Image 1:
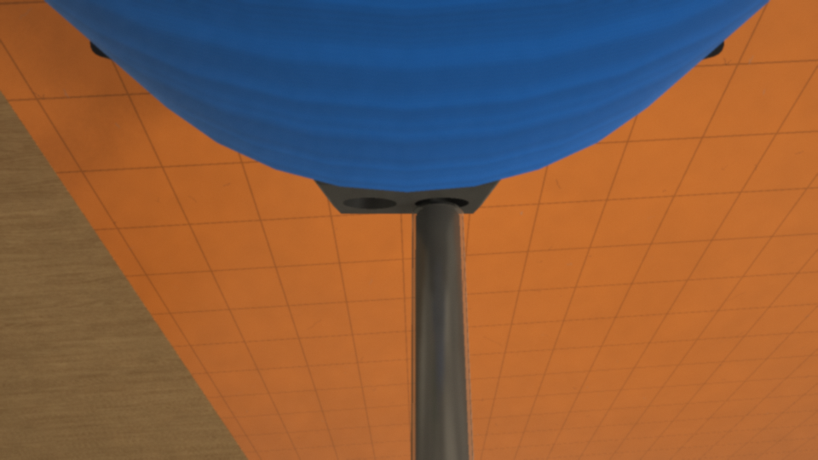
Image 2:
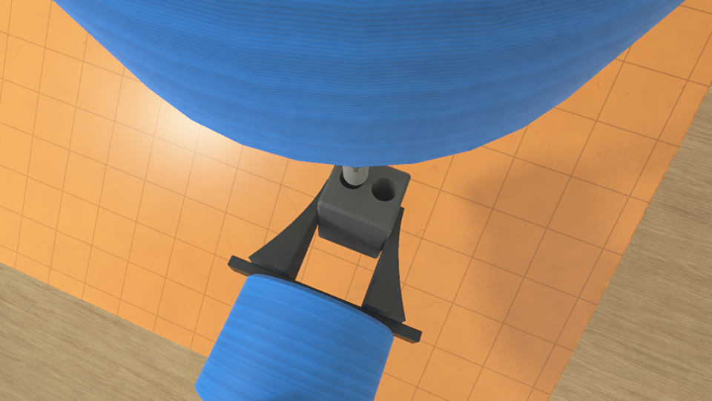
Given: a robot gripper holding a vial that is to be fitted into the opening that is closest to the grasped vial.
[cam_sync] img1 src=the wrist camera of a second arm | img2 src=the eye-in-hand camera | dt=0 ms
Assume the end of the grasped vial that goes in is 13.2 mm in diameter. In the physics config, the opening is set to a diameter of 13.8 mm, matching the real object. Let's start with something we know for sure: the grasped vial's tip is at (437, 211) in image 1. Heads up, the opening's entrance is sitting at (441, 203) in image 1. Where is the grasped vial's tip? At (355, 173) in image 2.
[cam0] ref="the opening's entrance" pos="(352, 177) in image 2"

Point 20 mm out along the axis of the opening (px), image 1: (442, 282)
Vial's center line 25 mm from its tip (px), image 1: (439, 306)
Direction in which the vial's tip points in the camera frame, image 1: [0.01, -0.92, 0.39]
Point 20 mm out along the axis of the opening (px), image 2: (355, 159)
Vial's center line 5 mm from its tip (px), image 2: (355, 171)
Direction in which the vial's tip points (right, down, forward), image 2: [0.00, 0.19, 0.98]
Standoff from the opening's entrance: 1 mm
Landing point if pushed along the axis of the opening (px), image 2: (355, 174)
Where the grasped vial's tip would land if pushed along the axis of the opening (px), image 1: (437, 205)

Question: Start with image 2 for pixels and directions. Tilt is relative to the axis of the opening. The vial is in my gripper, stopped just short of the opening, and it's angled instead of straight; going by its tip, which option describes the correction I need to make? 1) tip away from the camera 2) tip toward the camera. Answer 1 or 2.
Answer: 2

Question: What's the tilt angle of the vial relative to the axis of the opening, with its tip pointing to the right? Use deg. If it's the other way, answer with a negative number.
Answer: 2.3

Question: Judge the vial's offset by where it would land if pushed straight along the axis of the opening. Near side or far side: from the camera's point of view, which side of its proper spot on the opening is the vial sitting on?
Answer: Far side

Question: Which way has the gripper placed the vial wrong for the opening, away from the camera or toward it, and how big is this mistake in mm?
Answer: Away from the camera, 2 mm.
